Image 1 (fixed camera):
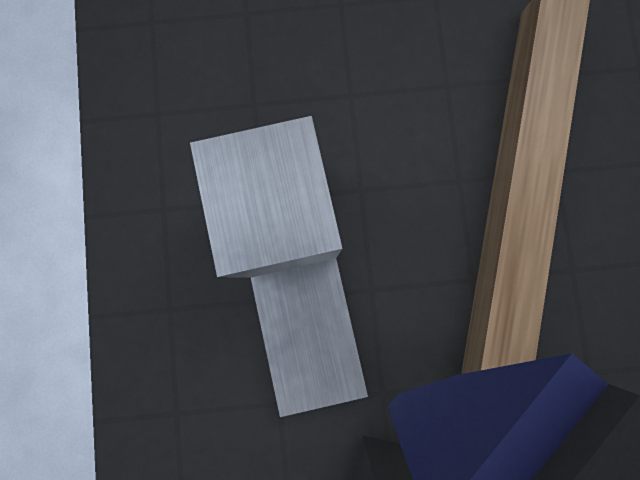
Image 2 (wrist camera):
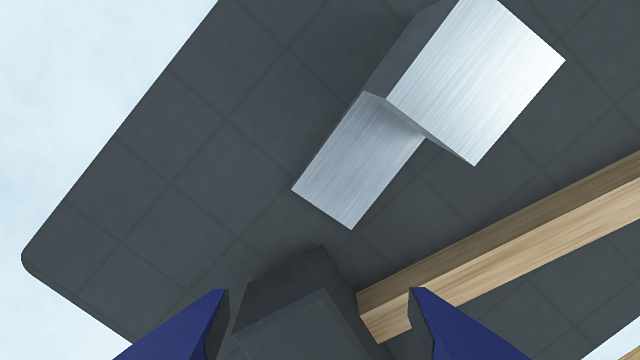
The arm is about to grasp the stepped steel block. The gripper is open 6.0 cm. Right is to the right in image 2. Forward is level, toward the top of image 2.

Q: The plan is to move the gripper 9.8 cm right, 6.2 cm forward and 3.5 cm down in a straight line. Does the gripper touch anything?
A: Yes.
